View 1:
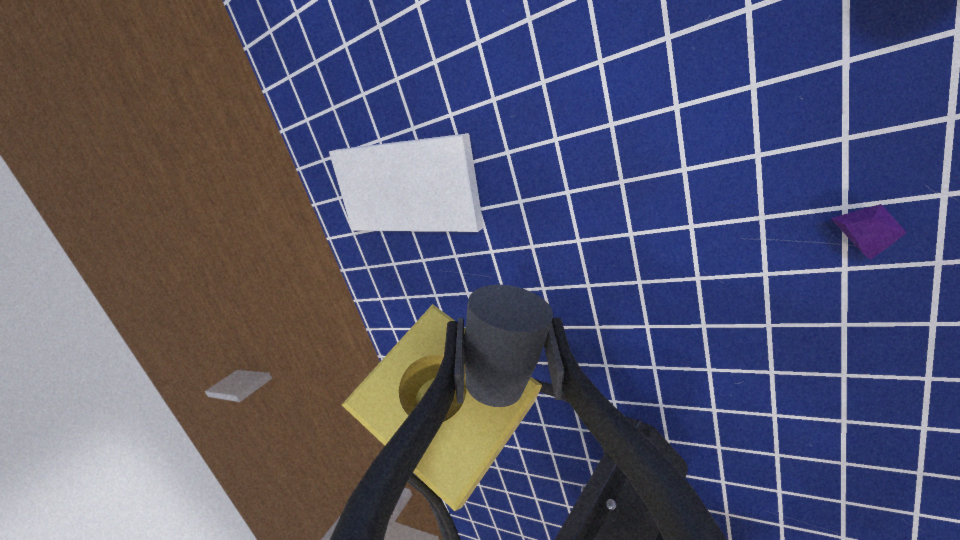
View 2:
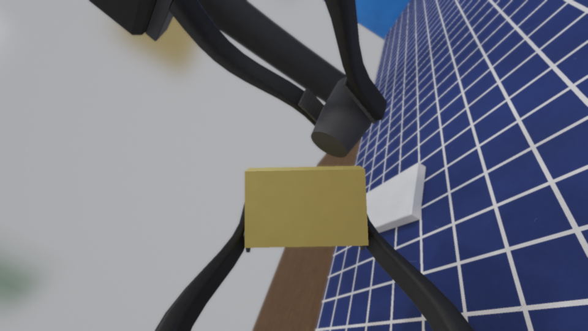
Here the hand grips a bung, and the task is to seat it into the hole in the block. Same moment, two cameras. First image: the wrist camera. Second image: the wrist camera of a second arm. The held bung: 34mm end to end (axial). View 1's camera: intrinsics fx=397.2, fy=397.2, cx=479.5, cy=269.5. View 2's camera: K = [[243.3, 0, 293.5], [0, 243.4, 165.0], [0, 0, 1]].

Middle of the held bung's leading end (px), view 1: (494, 385)
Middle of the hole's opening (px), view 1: (432, 388)
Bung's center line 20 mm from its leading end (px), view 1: (503, 340)
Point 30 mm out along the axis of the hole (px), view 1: (420, 367)
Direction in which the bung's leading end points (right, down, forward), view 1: [-0.14, 0.88, 0.45]
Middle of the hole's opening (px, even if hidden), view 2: (301, 171)
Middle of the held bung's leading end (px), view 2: (328, 145)
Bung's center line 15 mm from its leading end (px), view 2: (342, 122)
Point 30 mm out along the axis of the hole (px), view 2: (300, 121)
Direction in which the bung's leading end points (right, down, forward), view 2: [-0.52, 0.80, -0.29]
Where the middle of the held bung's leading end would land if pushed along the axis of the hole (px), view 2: (329, 168)
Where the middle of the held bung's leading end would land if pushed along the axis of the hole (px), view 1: (494, 392)
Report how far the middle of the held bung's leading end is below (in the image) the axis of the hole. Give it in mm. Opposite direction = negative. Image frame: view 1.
1.7
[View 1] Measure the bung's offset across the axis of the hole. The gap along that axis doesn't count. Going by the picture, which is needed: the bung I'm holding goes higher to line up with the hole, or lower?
higher
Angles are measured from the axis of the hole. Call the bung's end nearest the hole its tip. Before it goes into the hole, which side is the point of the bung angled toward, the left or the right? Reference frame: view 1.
It's angled toward the left.
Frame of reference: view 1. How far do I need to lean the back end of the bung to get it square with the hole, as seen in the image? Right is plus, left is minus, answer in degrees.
-10°
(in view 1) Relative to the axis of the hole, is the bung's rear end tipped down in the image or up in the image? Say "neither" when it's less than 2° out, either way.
Up
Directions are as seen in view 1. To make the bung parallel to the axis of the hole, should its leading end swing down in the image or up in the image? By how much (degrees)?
33° up
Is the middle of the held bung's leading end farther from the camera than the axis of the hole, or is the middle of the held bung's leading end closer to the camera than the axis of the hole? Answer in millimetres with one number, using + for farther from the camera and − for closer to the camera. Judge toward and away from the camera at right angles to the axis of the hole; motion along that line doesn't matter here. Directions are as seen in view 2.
-18.7
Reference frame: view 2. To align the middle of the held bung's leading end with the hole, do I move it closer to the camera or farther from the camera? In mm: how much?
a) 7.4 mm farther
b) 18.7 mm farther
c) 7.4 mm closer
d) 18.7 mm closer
b
